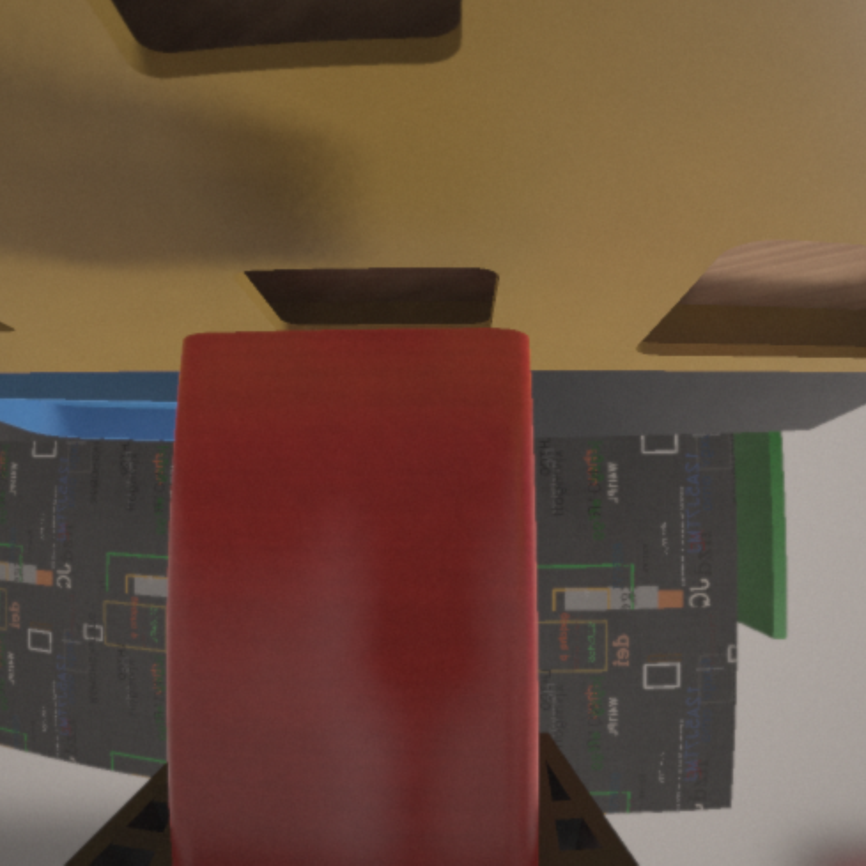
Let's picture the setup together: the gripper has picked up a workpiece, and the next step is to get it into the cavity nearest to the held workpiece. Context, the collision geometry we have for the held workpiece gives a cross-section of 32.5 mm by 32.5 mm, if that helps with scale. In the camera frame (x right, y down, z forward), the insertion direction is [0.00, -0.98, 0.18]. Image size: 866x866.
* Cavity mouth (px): [375, 308]
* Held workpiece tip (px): [367, 379]
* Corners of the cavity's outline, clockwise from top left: [227, 270], [501, 267], [489, 337], [284, 338]
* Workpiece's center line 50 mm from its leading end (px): [367, 847]
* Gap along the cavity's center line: 14.6 mm
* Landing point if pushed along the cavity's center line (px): [371, 252]
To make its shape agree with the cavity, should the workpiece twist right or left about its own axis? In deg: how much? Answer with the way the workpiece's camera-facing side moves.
0°
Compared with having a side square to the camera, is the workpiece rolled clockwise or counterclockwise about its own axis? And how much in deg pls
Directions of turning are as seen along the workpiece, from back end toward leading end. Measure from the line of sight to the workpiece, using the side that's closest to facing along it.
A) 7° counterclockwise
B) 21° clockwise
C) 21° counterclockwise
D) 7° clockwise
A
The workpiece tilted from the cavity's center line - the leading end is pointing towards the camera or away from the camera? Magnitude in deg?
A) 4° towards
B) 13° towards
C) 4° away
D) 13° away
C
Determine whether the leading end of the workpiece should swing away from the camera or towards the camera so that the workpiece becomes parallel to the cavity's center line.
Towards
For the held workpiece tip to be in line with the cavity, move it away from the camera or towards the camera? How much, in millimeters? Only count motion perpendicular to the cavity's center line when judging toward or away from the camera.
Away, 21.6 mm
